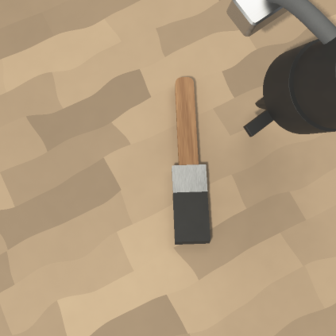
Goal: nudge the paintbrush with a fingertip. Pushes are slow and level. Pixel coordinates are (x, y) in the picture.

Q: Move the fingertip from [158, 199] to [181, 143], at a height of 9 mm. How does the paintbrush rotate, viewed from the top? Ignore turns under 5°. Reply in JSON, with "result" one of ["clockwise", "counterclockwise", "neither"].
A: {"result": "neither"}
